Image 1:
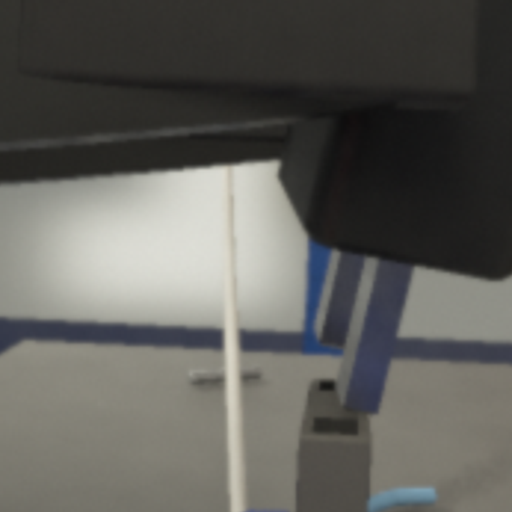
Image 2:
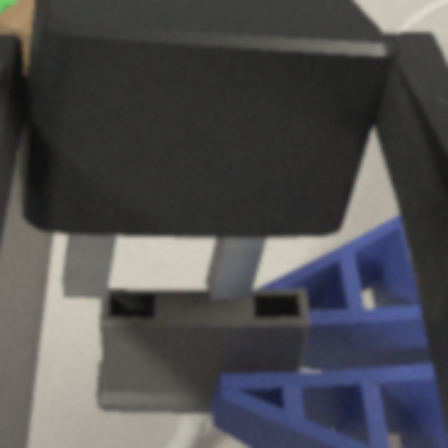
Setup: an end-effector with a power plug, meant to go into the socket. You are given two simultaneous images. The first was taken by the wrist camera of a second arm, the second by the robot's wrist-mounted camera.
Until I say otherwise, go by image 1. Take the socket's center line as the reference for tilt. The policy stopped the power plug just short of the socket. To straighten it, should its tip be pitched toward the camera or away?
Its tip should be pitched toward the camera.
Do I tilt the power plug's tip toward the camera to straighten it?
Yes.
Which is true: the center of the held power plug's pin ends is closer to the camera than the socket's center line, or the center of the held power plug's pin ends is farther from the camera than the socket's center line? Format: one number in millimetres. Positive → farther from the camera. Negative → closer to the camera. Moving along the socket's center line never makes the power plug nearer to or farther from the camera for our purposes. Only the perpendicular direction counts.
7.3
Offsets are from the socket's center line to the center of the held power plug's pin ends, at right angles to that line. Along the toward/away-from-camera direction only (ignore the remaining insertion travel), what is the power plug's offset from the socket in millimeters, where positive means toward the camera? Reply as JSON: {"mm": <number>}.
{"mm": -7.3}
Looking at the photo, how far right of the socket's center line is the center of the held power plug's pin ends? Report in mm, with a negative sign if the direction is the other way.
0.4
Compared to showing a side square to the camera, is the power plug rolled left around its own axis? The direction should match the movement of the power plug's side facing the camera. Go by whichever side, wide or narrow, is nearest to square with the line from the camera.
No
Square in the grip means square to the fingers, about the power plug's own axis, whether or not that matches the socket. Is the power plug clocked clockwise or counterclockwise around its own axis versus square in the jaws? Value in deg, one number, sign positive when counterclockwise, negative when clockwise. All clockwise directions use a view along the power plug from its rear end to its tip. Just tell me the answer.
9.2
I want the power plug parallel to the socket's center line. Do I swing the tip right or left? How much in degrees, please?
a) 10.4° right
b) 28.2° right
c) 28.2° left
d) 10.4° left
a
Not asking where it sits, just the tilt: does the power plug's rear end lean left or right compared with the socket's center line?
Right
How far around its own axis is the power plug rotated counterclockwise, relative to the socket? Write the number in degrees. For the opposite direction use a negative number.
9.8
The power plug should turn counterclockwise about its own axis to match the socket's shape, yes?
No
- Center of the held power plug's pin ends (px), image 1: (341,369)
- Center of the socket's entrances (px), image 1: (336,403)
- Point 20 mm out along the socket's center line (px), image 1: (344,233)
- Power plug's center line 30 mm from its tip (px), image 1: (397,135)
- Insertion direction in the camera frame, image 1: [-0.05, 1.00, -0.01]
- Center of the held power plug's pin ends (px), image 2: (156,293)
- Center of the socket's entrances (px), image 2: (204,306)
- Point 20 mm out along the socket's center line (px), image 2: (210,218)
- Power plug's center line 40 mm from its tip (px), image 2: (203,58)
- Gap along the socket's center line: 2.8 mm
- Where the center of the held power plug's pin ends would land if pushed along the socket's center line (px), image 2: (156,304)
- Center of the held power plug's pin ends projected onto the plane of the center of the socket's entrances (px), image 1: (340,391)
